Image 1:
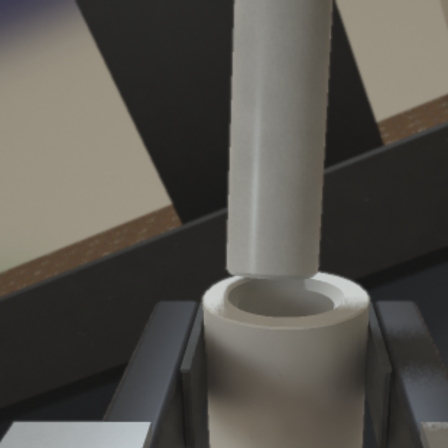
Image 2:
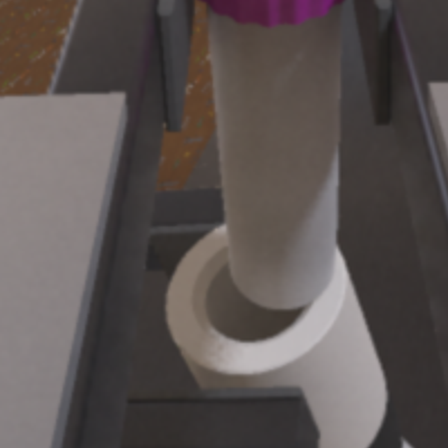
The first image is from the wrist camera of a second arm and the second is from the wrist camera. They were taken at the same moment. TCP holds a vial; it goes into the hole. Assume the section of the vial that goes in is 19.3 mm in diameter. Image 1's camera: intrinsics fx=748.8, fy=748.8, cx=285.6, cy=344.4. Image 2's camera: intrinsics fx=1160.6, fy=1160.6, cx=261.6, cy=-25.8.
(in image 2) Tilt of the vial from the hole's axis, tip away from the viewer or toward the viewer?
Away
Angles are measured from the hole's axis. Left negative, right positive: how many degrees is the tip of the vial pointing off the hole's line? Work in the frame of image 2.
-11°
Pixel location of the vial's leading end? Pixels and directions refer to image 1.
(272, 275)
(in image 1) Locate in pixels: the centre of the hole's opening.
(286, 295)
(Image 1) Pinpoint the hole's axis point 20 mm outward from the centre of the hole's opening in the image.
(286, 198)
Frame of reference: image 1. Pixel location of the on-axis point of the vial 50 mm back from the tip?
(282, 22)
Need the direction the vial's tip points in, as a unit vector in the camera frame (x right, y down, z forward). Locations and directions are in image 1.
[-0.05, 0.98, 0.19]
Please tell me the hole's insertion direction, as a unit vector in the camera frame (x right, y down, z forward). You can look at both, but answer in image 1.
[0.00, 0.91, 0.41]
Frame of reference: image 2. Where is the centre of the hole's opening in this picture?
(254, 288)
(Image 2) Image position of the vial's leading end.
(282, 264)
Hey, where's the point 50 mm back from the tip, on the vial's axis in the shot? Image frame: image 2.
(276, 86)
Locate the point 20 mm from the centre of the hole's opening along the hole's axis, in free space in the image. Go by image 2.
(225, 221)
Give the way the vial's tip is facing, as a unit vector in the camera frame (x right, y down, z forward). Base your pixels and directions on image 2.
[0.03, 0.72, 0.70]
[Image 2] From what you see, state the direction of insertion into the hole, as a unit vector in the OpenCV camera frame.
[0.25, 0.74, 0.62]
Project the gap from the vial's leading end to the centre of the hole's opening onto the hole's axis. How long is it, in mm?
2.5 mm
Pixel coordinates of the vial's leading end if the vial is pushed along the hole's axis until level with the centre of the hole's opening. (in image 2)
(285, 272)
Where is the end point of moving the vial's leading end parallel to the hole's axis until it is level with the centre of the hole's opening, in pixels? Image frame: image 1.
(272, 286)
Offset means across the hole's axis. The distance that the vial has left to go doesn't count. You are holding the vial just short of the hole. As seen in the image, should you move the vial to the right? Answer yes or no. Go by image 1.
Yes
